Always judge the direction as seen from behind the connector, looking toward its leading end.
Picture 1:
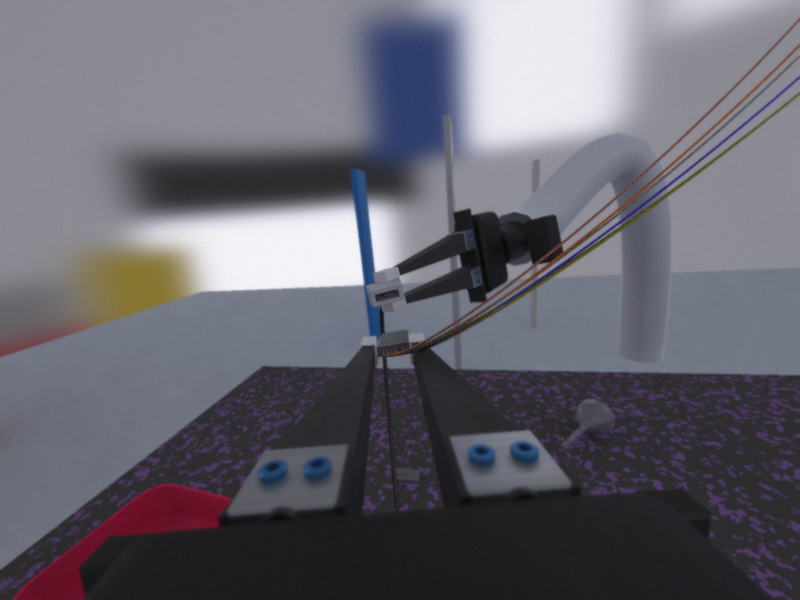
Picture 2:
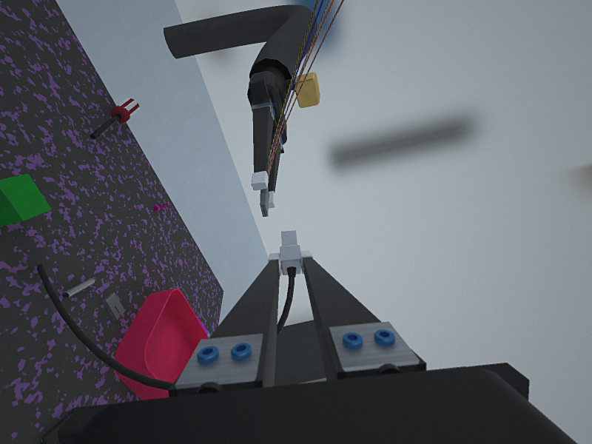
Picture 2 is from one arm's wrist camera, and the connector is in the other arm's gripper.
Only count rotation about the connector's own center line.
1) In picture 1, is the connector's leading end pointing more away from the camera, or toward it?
Away

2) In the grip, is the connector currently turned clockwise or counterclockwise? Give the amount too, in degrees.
Counterclockwise, 8°
